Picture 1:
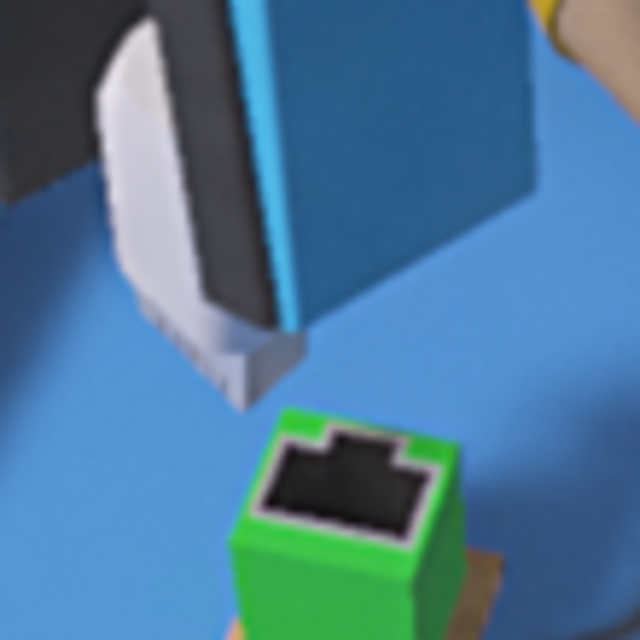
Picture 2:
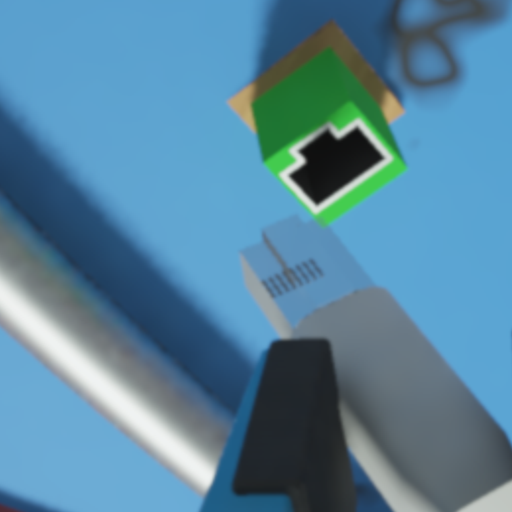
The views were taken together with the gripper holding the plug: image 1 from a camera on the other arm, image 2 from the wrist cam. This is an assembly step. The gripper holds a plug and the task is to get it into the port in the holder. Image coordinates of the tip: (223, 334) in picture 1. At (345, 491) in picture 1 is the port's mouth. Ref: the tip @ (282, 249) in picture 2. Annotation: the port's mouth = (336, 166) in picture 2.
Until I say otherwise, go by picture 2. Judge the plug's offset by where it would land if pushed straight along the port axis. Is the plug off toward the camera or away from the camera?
away from the camera

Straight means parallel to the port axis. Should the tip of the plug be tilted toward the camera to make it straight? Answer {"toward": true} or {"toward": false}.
{"toward": false}

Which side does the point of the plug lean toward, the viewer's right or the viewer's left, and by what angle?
The viewer's left, 17.1°

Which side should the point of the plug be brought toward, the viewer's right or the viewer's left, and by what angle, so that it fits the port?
The viewer's right, 17.1°

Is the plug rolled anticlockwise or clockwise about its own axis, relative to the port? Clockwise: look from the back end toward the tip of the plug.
clockwise
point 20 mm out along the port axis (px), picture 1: (329, 321)
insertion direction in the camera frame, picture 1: [0.04, 0.64, 0.77]
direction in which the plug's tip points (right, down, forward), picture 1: [-0.06, 0.33, 0.94]
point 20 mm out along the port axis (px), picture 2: (364, 250)
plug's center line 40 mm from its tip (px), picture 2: (456, 479)
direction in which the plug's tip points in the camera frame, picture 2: [-0.53, -0.49, 0.69]
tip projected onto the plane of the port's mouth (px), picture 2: (269, 194)
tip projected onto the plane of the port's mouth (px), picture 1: (238, 443)
